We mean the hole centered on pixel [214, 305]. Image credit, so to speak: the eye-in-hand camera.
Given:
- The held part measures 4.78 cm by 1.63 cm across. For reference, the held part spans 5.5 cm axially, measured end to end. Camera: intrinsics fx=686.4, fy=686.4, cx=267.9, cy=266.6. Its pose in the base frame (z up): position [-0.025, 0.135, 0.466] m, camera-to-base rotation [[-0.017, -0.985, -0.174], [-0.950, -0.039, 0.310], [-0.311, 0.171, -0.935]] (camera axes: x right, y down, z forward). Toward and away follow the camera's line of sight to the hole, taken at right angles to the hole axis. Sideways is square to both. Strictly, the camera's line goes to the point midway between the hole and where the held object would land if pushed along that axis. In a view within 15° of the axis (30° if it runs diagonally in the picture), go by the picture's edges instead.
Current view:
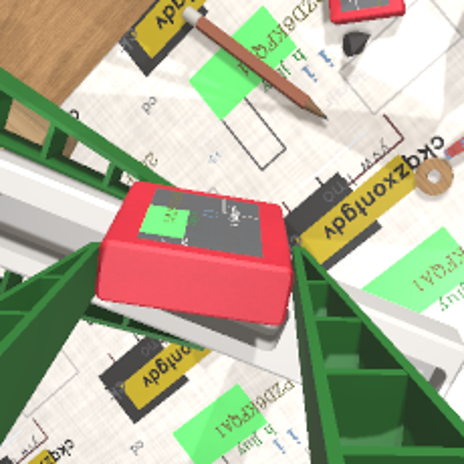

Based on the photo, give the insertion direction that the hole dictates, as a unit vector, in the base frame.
[0.14, 0.25, -0.96]
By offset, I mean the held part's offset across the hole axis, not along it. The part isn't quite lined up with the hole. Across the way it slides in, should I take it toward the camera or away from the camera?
away
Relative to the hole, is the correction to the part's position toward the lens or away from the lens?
Away from the lens
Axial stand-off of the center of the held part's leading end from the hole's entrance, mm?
3 mm
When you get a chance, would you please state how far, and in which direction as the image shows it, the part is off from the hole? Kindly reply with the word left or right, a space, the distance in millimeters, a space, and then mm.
left 15 mm
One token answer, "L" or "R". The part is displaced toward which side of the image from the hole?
L
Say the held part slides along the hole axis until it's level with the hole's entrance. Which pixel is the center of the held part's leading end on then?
(206, 213)
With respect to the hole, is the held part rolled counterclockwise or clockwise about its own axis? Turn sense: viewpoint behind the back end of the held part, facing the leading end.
Counterclockwise
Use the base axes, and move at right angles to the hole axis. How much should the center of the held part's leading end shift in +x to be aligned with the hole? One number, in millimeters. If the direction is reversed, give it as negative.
-31
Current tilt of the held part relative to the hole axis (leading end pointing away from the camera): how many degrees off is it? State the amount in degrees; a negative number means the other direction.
-1.5
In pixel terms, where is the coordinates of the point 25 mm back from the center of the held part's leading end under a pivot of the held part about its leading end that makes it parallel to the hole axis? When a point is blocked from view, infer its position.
(192, 237)
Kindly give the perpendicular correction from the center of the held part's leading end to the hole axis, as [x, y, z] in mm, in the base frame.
[-31.2, 0.0, -4.7]
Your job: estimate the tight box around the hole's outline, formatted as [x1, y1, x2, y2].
[137, 253, 293, 354]
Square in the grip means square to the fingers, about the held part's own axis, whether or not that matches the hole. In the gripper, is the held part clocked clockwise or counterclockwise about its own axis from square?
Clockwise
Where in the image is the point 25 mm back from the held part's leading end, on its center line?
(200, 243)
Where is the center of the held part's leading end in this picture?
(205, 216)
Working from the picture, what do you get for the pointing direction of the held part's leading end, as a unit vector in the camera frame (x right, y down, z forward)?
[-0.04, -0.38, 0.92]
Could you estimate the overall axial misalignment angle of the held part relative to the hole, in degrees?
6.9
